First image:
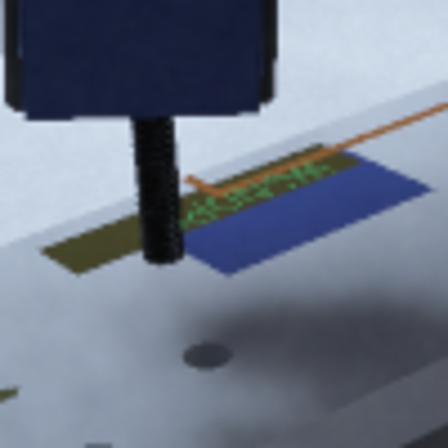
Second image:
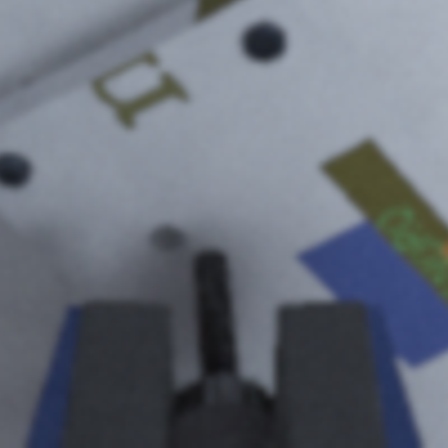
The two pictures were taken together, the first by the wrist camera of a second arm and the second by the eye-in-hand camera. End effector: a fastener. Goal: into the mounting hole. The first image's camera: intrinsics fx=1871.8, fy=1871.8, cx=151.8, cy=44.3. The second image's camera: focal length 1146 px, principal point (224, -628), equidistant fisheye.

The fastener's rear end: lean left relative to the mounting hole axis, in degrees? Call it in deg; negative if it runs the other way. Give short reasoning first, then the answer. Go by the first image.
Tip at (163, 256)
10 mm back along its center line: (154, 153)
If it were straight, that would be at (158, 155)
The difference has a component of 3.1 px left
At about 11.42 px/mm, that's 3.1 / 11.42 = 0.3 mm
Its rear end leans asin(0.3 / 10) = 2° that way, so its tip points right
Answer: +2
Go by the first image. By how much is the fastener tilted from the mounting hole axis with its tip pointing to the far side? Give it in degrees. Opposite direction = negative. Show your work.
If it were straight, the fastener would be seen about 62° from end-on
It's seen about 65° from end-on
Its rear end leans 65 - 62 = 3° to the far side, so its tip points to the near side
Answer: -3
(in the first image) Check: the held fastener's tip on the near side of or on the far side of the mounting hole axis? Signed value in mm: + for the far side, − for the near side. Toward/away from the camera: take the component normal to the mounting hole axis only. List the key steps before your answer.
The first image: tip at (163, 256), mounting hole at (207, 356)
The second image: tip at (210, 259), mounting hole at (167, 238)
Let g be the gap along the axis, d the offset away from the first image's camera, and s the offset to the right in the first image
s ≈ -3.4 mm
In the first image it looks 8.9 mm out along the axis: 0.86 g + 0.51 d + 0.01 s = 8.9
In the second image it looks 4.8 mm across the axis (right is positive): 1.0 d + 0.03 s = 4.8
Solving: g = 7.5 mm, d = 4.9 mm
Answer: +4.9
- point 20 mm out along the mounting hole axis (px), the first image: (197, 149)
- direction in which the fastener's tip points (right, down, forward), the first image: [0.08, 0.95, 0.31]
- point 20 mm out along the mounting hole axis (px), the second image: (159, 353)
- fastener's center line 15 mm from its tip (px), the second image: (217, 348)
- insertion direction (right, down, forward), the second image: [0.00, 0.05, 1.00]
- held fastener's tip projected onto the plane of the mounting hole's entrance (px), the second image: (211, 219)
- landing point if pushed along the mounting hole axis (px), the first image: (168, 330)
